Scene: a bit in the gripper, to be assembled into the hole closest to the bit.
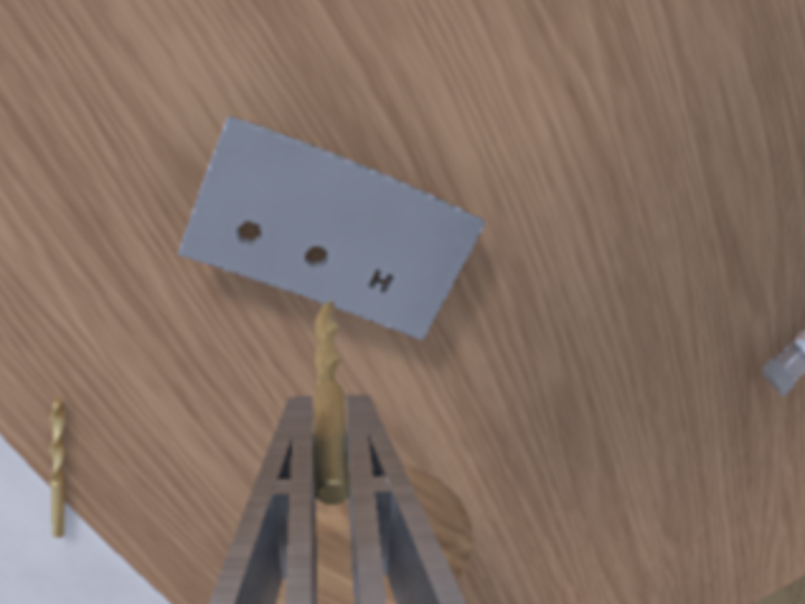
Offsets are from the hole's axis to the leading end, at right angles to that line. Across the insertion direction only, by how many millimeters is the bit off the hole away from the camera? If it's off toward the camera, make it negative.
+3.0 mm
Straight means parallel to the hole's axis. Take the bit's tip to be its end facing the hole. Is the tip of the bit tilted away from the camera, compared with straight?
No
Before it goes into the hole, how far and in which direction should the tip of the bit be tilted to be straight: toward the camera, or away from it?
3° away from the camera
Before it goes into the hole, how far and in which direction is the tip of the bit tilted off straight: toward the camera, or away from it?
3° toward the camera
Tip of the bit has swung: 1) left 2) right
2
